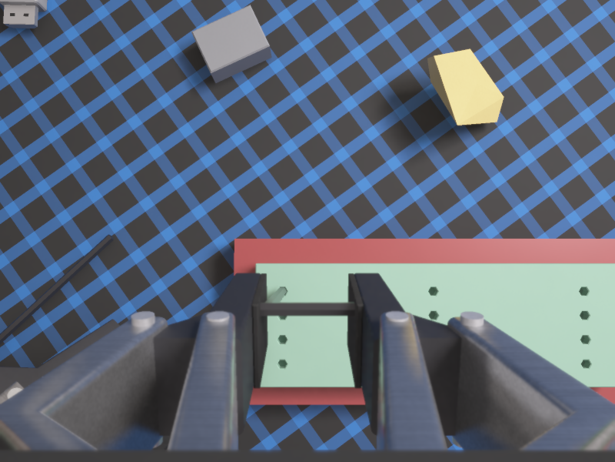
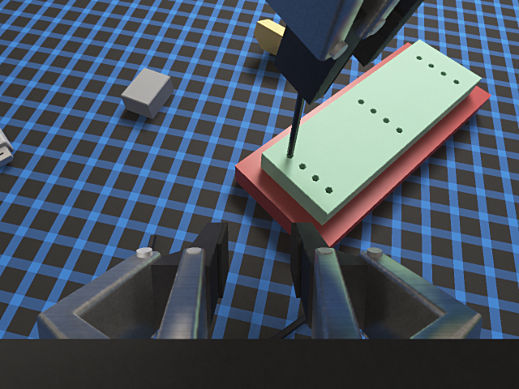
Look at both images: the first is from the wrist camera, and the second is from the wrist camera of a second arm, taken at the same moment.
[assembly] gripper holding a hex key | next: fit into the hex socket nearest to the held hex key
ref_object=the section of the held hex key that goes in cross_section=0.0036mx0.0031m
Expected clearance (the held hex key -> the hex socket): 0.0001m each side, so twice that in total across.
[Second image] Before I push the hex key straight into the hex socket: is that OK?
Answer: Yes. It's lined up and straight, so slide it straight in.
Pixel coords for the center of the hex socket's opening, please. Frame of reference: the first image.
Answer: (282, 291)
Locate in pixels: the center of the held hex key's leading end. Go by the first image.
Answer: (282, 291)
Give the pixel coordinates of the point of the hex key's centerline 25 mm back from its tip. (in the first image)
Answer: (278, 295)
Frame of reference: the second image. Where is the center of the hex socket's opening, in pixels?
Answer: (289, 155)
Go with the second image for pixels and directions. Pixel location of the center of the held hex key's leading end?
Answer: (290, 153)
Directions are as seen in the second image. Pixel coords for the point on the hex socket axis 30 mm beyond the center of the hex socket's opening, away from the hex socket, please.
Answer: (297, 117)
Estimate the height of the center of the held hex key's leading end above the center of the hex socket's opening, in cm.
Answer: 0.18
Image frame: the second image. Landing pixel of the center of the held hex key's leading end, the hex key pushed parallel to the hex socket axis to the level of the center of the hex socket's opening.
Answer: (289, 155)
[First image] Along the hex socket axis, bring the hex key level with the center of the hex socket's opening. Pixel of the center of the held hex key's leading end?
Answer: (282, 291)
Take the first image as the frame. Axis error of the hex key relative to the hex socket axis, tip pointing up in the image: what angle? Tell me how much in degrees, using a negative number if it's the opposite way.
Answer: 0
